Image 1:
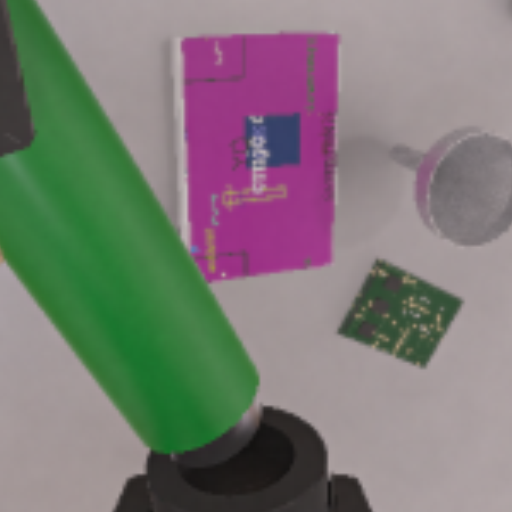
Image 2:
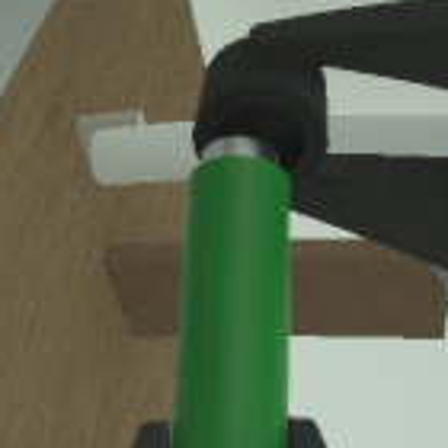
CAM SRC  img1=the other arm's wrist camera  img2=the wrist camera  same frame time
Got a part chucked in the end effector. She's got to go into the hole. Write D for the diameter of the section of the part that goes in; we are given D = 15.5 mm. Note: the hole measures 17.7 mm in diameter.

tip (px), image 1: (215, 429)
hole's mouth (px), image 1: (235, 456)
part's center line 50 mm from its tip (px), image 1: (31, 155)
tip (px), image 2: (240, 157)
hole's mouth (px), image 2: (260, 142)
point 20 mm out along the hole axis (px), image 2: (255, 201)
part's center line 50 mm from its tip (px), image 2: (231, 394)
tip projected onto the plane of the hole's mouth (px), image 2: (240, 150)
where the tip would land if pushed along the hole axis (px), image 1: (217, 443)
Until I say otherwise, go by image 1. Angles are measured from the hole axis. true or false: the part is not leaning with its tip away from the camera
false
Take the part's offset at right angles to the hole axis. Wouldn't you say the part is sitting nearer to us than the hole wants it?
No
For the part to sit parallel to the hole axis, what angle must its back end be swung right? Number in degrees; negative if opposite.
+20
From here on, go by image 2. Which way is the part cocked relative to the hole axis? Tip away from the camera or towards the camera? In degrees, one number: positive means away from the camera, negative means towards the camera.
-20
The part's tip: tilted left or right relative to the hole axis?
left
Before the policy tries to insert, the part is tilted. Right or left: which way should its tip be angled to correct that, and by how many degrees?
Right, 4 degrees
